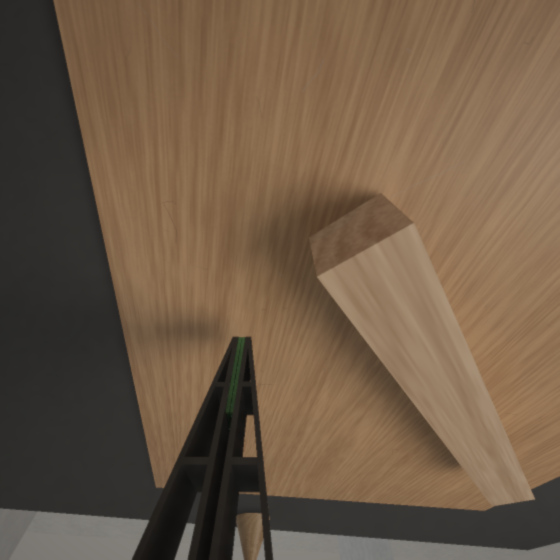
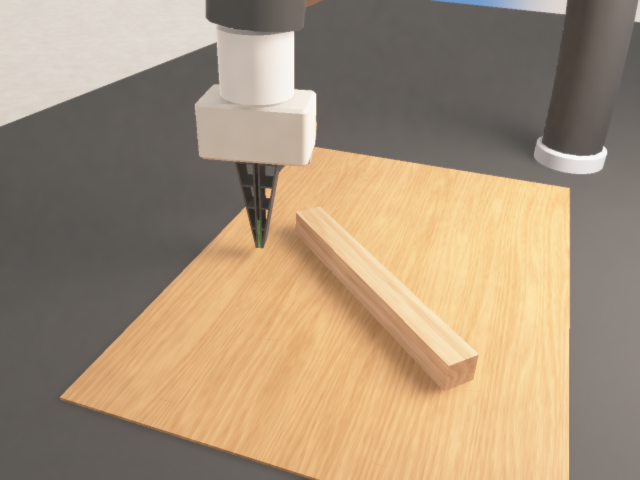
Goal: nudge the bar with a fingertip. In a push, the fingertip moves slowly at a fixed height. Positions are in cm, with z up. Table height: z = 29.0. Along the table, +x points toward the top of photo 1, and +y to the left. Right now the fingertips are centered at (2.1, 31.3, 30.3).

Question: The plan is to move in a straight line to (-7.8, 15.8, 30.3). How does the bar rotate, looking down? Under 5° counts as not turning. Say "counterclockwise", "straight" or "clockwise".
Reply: counterclockwise

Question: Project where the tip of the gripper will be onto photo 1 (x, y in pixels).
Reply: (493, 451)

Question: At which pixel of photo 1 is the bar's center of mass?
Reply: (458, 410)
